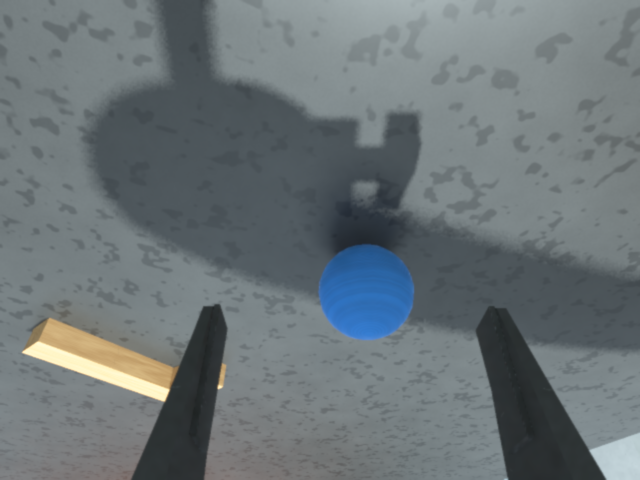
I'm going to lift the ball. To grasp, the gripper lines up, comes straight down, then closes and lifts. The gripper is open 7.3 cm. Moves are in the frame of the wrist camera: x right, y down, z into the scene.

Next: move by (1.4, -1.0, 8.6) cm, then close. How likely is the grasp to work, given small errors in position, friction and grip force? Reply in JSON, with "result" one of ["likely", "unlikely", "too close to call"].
{"result": "likely"}
